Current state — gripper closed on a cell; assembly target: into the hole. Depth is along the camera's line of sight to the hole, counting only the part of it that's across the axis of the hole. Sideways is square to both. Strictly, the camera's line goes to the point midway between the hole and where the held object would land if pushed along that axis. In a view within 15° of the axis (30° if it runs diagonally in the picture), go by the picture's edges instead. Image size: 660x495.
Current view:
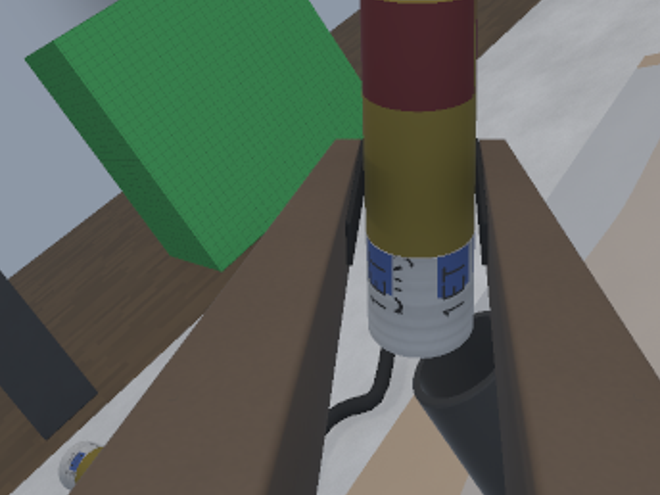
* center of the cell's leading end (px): (420, 323)
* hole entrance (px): (463, 355)
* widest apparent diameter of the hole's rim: 106 px
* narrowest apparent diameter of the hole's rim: 59 px
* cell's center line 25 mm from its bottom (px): (420, 211)
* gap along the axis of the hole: 0.0158 m
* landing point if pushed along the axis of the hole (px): (460, 381)

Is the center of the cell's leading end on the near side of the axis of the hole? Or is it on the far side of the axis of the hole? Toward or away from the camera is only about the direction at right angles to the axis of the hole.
near side

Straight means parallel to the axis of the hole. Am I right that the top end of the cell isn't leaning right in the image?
No

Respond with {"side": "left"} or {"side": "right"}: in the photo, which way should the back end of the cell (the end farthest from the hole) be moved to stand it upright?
{"side": "left"}

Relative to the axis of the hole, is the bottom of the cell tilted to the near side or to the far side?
far side

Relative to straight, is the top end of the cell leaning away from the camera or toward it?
It leans 14 degrees toward the camera.
